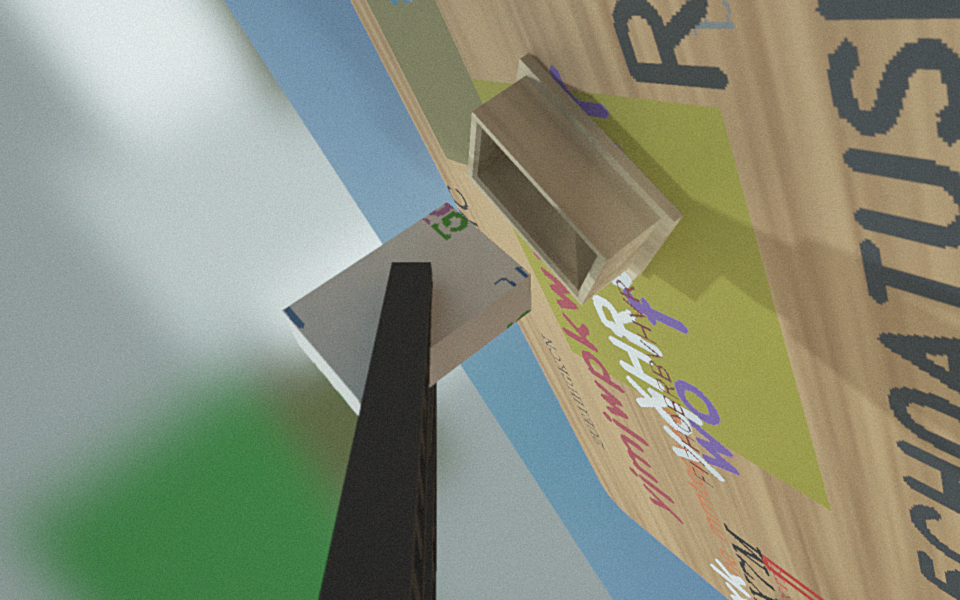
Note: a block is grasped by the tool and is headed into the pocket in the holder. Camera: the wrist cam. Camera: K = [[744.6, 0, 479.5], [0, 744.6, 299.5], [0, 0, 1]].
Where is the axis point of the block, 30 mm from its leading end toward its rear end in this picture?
(336, 362)

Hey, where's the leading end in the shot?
(489, 255)

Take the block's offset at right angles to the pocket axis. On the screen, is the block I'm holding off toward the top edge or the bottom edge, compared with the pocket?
bottom

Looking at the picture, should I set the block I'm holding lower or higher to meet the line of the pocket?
higher

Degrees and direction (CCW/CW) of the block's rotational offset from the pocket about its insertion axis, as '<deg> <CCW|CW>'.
17 CCW

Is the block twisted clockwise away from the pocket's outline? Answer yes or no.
No

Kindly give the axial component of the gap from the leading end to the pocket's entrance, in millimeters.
10.1 mm

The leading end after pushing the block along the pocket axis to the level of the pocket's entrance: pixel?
(536, 221)

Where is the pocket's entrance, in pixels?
(529, 213)

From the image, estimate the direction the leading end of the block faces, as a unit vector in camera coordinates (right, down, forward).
[0.76, -0.55, 0.33]

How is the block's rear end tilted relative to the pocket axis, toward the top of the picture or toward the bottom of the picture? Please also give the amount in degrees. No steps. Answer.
Up, 1 degree

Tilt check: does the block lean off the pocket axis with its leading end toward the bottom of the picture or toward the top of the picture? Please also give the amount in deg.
Down, 1 degree

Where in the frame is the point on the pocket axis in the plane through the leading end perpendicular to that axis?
(482, 247)

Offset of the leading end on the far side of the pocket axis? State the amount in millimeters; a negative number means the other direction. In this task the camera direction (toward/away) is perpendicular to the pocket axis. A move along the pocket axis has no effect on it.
-0.6

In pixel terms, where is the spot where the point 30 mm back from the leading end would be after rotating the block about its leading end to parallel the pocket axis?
(337, 366)

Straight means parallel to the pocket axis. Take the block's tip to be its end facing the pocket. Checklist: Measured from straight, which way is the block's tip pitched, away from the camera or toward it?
The tip is pitched 6° away from the camera.

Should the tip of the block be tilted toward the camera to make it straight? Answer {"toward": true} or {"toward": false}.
{"toward": true}

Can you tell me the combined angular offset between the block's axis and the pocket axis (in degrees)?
6 degrees
